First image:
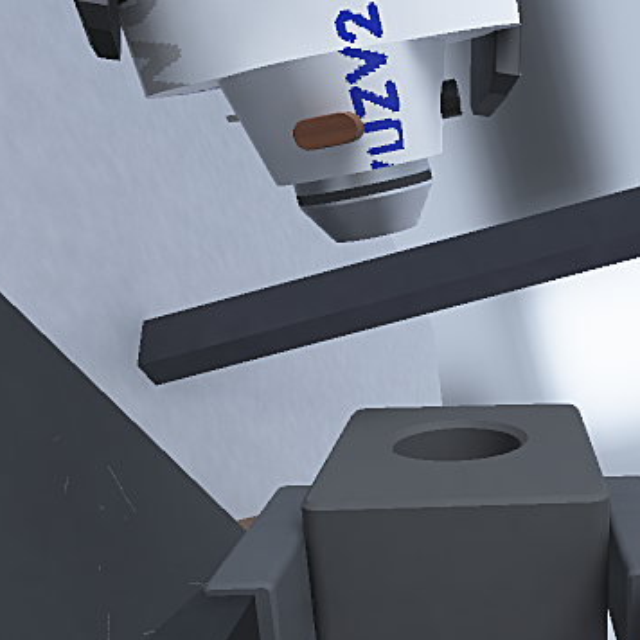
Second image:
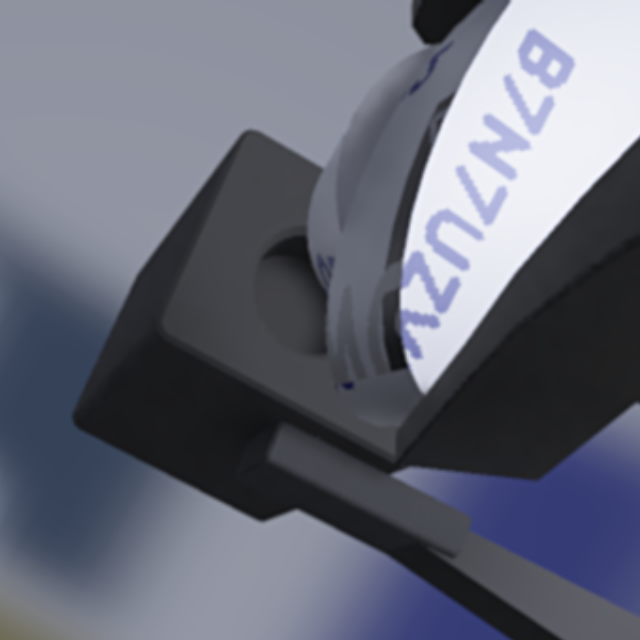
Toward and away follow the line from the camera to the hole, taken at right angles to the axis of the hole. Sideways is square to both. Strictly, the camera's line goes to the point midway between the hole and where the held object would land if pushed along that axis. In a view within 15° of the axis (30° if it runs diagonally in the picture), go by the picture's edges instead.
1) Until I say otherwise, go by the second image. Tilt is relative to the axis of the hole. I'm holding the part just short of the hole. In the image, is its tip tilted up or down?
Up
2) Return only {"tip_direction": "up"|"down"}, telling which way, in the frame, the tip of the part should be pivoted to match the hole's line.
{"tip_direction": "down"}
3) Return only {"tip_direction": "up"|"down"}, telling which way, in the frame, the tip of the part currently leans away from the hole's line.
{"tip_direction": "up"}
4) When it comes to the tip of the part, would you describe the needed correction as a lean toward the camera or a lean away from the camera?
Toward
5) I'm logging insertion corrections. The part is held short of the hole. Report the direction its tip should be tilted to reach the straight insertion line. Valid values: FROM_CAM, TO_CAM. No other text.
TO_CAM
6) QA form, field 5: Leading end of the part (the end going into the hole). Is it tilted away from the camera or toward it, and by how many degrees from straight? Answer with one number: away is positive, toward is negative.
8°
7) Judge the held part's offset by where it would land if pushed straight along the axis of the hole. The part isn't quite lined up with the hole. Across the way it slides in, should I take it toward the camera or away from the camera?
away
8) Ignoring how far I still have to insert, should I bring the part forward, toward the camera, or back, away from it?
I should bring it back.
